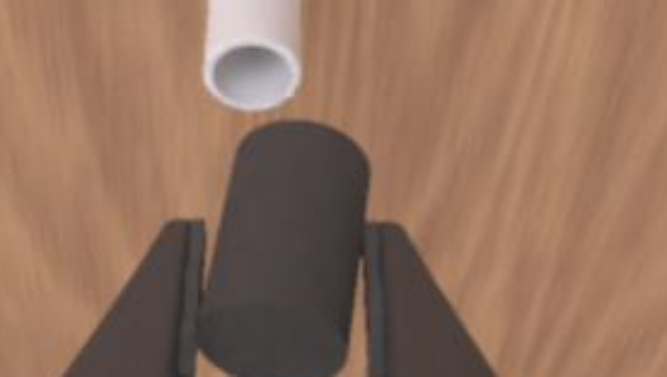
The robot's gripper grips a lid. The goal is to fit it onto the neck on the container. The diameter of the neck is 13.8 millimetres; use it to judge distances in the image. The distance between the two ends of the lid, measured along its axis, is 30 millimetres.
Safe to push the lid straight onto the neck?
No. Swing the lid's tail end 7.6° to the right and 2.2° toward the viewer, pivoting on its leading end. Shift the lid 7 mm to the left and 6 mm toward the viewer. Then slide it straight on.
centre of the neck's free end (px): (252, 75)
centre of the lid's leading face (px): (302, 166)
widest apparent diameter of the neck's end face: 97 px
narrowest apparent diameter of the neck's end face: 72 px
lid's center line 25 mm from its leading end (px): (276, 314)
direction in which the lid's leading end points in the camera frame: [0.15, -0.78, 0.61]
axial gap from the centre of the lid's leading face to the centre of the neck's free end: 12 mm
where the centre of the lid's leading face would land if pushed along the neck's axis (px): (302, 105)
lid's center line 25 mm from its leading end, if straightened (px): (303, 311)
